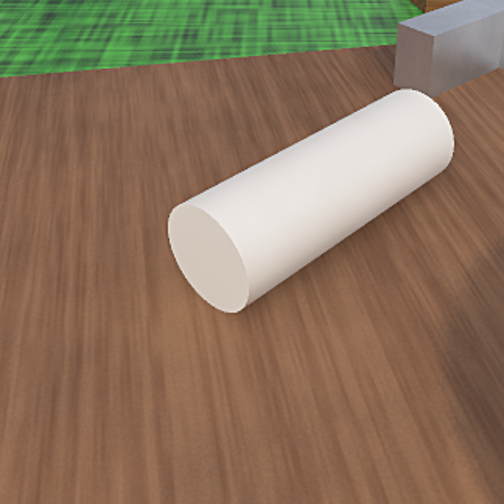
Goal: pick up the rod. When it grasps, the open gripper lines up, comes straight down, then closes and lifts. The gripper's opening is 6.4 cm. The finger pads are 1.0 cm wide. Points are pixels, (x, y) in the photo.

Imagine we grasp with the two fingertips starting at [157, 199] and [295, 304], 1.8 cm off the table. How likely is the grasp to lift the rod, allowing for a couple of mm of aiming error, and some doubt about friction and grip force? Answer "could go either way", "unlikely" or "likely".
likely
